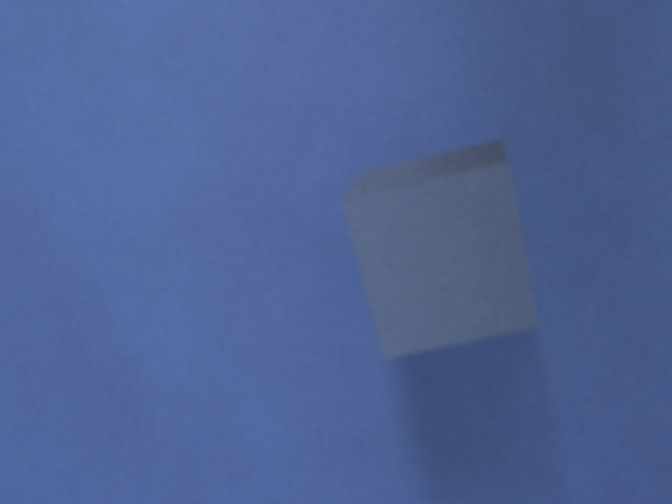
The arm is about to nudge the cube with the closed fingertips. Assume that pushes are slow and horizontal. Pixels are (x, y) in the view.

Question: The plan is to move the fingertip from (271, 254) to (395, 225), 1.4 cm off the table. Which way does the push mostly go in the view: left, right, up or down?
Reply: right

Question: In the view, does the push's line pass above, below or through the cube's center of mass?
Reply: Above it

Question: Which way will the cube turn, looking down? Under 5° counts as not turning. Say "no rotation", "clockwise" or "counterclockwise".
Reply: clockwise
